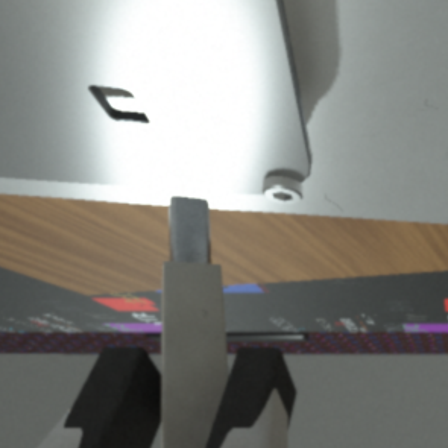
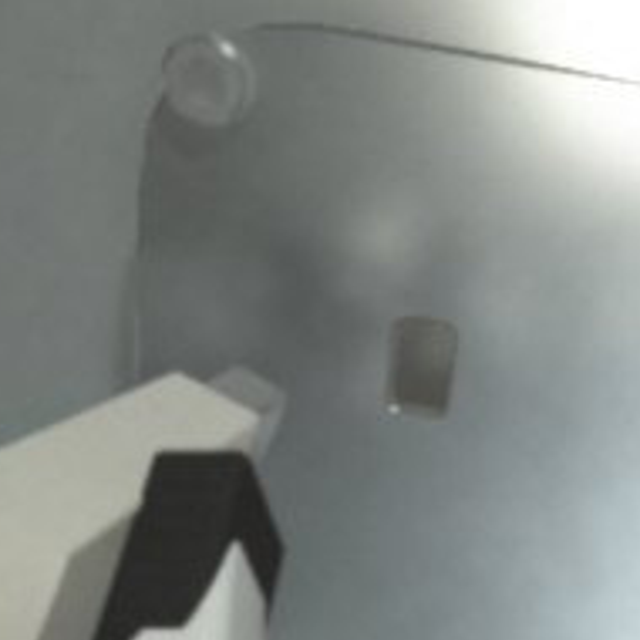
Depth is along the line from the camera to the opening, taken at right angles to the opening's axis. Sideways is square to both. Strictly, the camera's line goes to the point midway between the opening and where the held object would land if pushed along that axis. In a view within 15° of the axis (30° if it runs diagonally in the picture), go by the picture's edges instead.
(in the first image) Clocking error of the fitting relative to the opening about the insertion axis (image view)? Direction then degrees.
CW 19 deg
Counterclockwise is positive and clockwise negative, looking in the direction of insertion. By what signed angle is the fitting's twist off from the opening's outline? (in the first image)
-19°
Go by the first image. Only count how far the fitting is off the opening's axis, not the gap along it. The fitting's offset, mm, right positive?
9 mm
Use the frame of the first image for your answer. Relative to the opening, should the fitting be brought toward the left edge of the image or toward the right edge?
It should be brought toward the left edge.
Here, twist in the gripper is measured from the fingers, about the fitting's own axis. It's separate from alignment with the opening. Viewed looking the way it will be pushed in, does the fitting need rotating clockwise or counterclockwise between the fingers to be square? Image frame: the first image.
counterclockwise
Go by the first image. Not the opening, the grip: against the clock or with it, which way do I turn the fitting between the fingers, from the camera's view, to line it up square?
against
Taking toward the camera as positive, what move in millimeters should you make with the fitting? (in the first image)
-5 mm
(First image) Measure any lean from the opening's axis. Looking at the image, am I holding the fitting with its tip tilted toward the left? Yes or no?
Yes
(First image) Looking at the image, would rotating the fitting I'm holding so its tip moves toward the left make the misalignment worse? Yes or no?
Yes
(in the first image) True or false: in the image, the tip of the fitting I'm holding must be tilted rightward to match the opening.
True
